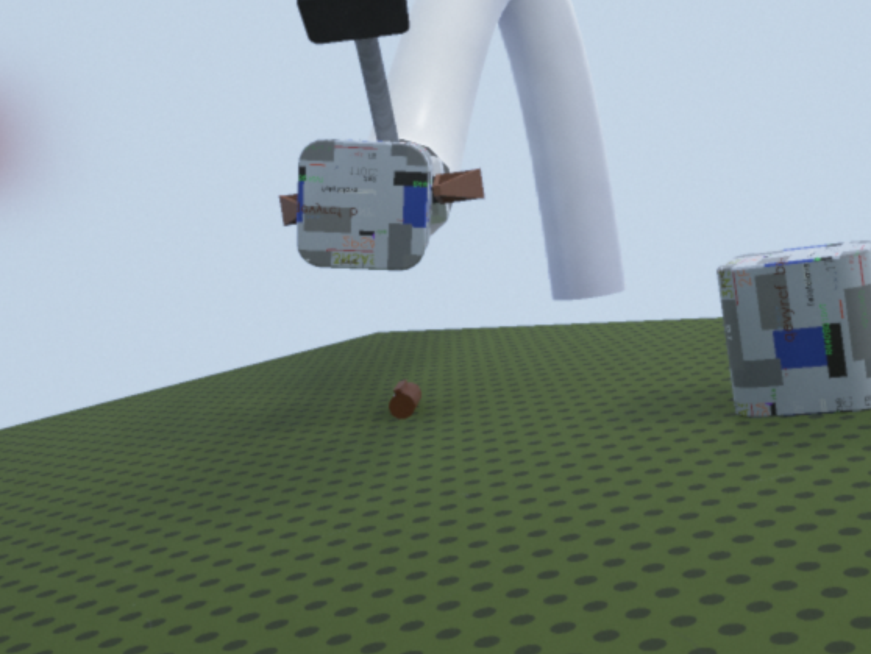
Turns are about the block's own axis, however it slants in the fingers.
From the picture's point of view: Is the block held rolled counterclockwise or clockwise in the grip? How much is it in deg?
clockwise, 11°
